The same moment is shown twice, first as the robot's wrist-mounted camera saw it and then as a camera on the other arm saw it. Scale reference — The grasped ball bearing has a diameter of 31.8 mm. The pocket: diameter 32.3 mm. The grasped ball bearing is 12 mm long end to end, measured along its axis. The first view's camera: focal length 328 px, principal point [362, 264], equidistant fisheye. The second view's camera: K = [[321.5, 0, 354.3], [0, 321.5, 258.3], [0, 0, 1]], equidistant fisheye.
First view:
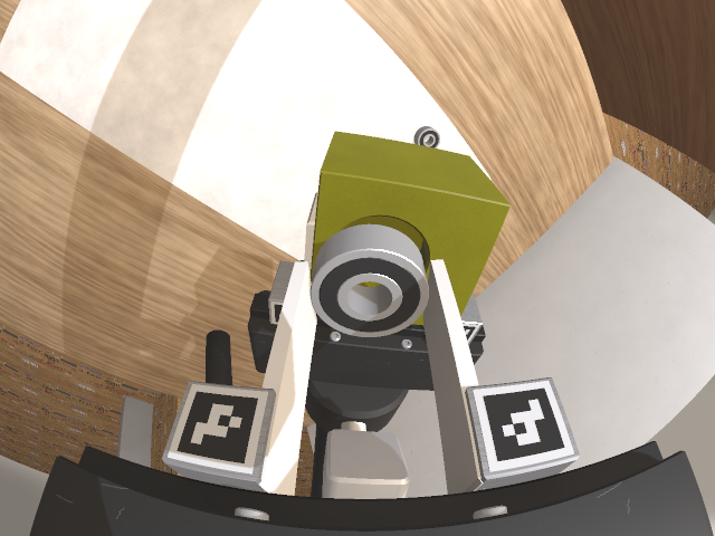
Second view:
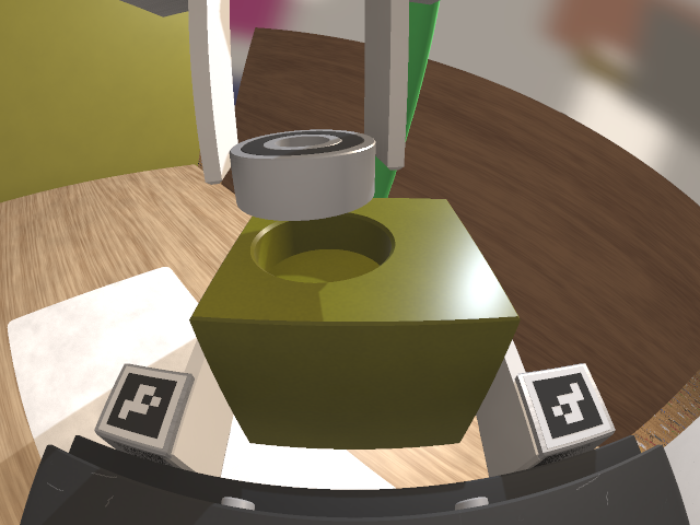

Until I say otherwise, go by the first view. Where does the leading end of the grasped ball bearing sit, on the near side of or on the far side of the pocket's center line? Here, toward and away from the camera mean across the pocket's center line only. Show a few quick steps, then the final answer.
The first view: leading end at [369, 271], pocket at [378, 261]
The second view: leading end at [305, 191], pocket at [322, 240]
Let g be the gap along the axis, d the offset away from the first view's camera, and s the offset to the right in the first view
s ≈ -3.0 mm
In the first view it looks 2.9 mm out along the axis: 0.59 g + 0.81 d + 0.02 s = 2.9
In the second view it looks 11.4 mm out along the axis: 0.88 g - 0.47 d + 0.04 s = 11.4
Solving: g = 10.8 mm, d = -4.2 mm
So: Near side

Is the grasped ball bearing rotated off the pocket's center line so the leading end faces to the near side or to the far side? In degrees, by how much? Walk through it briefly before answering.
Leading end at [369, 271]
10 mm back along its center line: [369, 294]
If it were straight, that would be at [369, 294]
The difference has a component of 0.0 px to the far side
At about 2.77 px/mm, that's 0.0 / 2.77 = 0.0 mm
Its rear end leans asin(0.0 / 10) = 0° that way
So: 0°

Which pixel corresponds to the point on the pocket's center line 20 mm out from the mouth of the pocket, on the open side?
[380, 303]

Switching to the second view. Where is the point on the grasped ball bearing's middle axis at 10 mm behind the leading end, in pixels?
[302, 149]

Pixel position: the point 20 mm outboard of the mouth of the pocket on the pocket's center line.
[318, 155]

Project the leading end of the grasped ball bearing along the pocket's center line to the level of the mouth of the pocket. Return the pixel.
[308, 233]

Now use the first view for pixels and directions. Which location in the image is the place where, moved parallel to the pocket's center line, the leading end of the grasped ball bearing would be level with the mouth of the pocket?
[369, 250]

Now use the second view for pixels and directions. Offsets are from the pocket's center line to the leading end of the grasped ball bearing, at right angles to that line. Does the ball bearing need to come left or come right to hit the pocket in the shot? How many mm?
Right, 3.3 mm

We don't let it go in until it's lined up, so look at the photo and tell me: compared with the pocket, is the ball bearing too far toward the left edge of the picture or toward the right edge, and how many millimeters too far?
Toward the left edge, 3.3 mm
